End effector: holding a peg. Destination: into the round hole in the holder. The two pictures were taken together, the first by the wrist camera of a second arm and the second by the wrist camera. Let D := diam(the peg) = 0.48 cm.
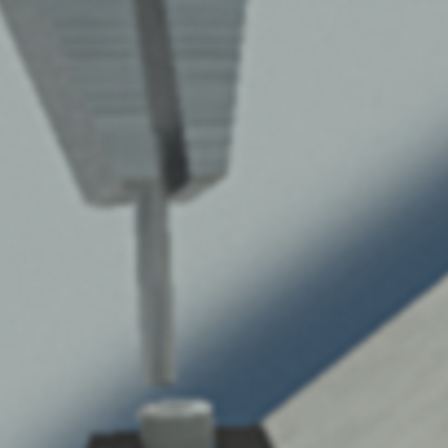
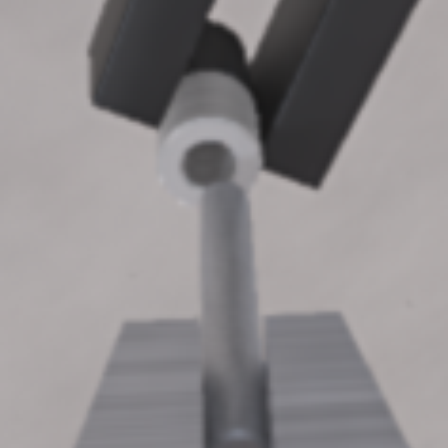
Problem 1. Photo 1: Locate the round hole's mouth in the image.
[175, 406]

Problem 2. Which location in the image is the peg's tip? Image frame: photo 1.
[159, 384]

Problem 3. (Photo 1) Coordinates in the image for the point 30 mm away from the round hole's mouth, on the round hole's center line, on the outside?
[162, 188]

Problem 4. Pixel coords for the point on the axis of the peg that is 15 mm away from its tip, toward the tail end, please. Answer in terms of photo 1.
[154, 275]

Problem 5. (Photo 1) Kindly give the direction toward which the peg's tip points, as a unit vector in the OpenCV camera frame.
[0.04, 0.99, 0.16]

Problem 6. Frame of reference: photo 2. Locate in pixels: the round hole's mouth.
[209, 166]

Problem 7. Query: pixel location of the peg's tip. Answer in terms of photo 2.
[224, 201]

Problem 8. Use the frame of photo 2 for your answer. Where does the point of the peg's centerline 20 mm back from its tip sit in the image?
[230, 333]

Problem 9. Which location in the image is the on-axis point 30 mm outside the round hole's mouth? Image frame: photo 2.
[223, 367]

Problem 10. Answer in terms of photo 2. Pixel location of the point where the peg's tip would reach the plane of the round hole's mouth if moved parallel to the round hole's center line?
[222, 184]

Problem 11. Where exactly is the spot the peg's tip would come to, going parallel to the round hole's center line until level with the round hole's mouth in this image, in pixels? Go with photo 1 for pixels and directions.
[160, 406]

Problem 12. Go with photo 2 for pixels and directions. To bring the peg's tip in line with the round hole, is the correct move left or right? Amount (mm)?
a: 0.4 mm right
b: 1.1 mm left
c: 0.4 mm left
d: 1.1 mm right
b

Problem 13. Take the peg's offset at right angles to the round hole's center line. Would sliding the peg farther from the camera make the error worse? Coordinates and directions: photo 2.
Yes

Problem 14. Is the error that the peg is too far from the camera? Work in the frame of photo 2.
Yes

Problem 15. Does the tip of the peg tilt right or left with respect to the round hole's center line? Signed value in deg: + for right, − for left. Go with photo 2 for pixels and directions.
1

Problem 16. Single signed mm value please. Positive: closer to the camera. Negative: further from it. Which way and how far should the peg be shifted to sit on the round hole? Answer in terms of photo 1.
1.3

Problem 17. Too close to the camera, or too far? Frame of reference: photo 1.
Too far.
